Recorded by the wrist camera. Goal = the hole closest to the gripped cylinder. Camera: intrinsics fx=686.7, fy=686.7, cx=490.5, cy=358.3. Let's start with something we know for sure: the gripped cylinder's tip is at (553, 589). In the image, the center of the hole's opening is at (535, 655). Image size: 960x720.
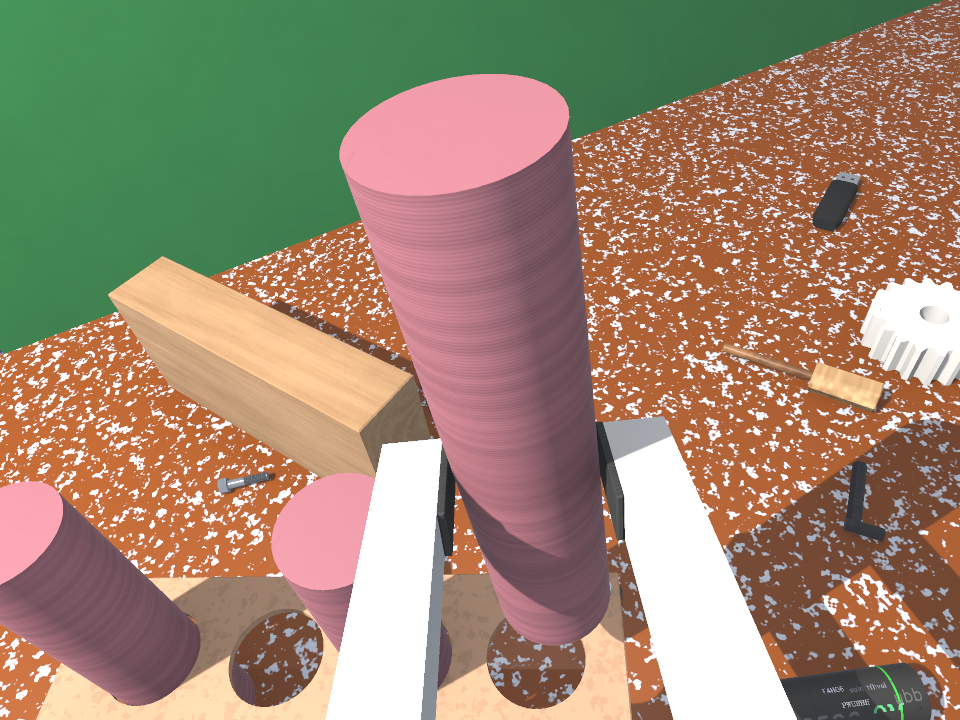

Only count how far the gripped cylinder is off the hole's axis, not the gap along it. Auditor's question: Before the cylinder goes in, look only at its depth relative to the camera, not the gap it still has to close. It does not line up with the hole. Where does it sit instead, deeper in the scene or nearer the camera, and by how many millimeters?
Deeper in the scene, 2 mm
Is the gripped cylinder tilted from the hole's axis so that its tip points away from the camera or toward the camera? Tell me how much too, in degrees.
Toward, 1°
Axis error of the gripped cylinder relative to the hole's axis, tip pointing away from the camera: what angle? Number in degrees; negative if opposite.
-1
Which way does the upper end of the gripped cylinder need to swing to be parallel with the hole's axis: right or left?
Right
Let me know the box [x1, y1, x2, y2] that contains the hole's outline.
[486, 607, 585, 708]
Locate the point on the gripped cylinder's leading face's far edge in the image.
(547, 539)
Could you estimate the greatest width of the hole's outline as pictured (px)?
102 px
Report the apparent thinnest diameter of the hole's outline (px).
99 px
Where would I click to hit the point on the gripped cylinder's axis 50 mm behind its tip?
(530, 480)
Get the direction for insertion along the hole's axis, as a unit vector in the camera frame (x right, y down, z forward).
[0.10, 0.68, 0.73]
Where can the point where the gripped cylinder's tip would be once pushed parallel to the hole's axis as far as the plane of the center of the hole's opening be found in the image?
(558, 646)
